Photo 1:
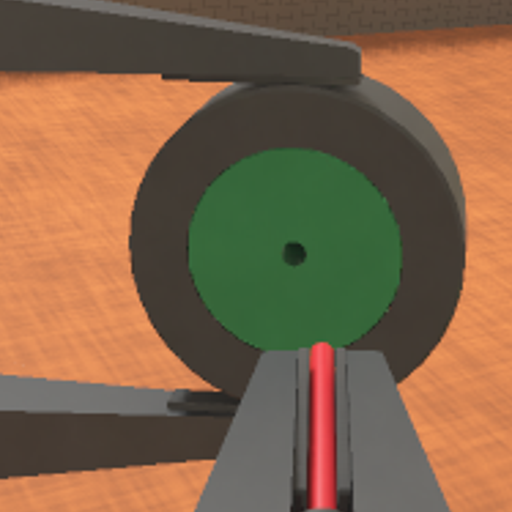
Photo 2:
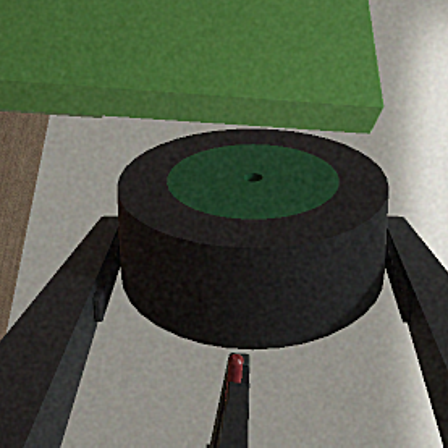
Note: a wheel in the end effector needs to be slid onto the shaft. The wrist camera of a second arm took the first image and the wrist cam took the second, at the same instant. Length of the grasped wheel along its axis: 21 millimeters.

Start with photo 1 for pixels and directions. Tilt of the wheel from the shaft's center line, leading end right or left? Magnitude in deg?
7.2° left

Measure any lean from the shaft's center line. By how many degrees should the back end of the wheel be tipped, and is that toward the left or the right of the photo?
7.2°, toward the left.

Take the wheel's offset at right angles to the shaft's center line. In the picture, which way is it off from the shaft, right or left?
left

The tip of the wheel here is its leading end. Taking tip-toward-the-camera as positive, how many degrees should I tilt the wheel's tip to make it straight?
-4.7 degrees

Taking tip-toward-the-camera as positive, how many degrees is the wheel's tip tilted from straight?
4.7 degrees

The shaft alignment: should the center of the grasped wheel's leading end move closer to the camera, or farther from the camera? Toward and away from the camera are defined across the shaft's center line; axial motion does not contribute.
Farther
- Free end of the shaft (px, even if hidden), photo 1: (322, 351)
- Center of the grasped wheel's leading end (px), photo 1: (293, 254)
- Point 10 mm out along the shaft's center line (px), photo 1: (322, 318)
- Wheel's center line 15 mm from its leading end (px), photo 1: (306, 226)
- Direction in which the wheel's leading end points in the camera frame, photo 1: [-0.12, 0.16, -0.98]
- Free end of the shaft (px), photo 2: (236, 357)
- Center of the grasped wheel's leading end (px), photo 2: (252, 266)
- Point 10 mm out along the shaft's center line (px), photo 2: (239, 324)
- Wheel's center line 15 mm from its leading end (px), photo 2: (253, 203)
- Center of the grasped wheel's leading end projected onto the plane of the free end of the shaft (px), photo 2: (241, 373)
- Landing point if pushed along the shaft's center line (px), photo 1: (288, 342)

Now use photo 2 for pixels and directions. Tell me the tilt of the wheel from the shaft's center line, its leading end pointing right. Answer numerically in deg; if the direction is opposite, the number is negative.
+5.2
